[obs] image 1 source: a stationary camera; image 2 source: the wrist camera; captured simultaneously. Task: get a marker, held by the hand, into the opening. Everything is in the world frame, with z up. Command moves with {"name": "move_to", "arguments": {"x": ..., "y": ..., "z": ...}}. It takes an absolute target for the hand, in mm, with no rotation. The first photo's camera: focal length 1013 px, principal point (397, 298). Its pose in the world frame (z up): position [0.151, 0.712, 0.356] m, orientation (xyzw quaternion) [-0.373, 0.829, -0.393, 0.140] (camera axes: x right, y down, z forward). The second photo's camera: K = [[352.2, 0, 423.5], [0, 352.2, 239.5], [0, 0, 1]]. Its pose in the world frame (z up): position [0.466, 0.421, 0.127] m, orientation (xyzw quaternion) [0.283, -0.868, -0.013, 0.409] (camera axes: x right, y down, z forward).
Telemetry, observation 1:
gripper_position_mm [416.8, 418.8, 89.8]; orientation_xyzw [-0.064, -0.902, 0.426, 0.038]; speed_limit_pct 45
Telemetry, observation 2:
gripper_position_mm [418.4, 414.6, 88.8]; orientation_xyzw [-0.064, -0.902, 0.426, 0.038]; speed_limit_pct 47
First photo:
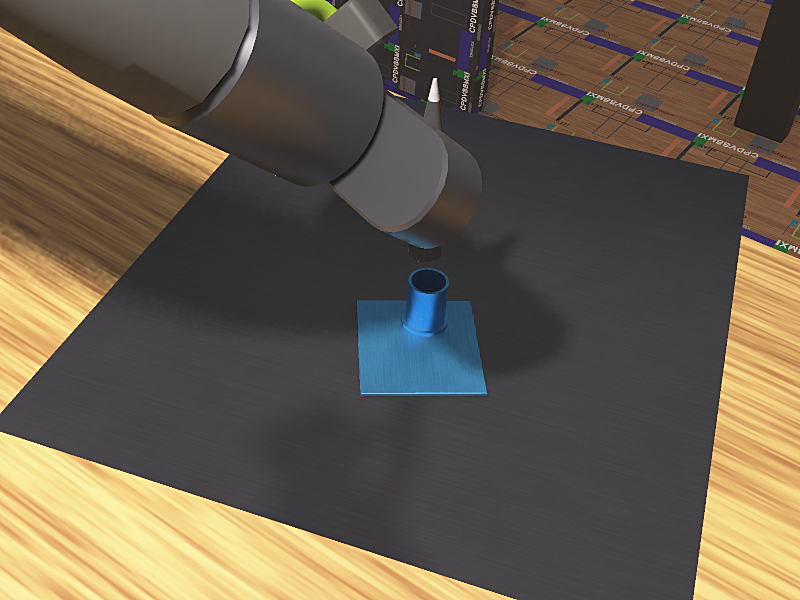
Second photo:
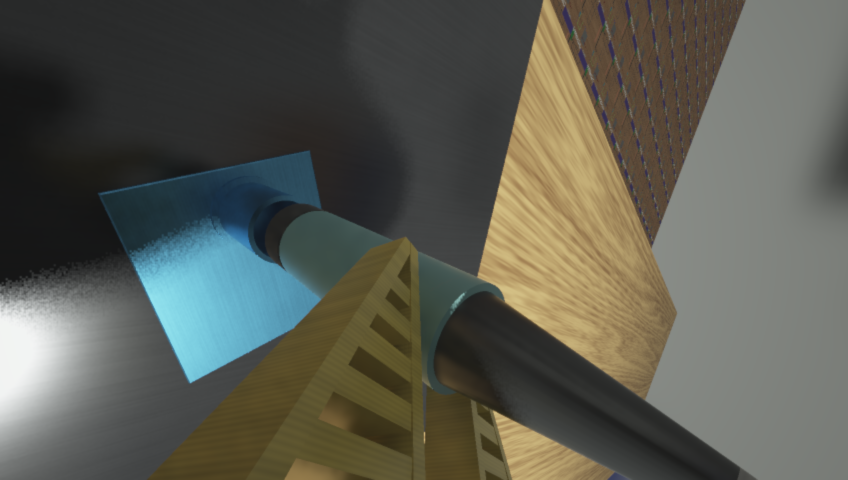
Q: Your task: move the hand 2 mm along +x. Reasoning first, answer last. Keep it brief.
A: Now at [418.4, 414.6, 88.8]
Move by [2.0, 0.0, 0.0]
x: 418.4 + 2.0 = 420.4
y: 414.6 + 0.0 = 414.6
z: 88.8 + 0.0 = 88.8
=> {"name": "move_to", "arguments": {"x": 420.4, "y": 414.6, "z": 88.8}}
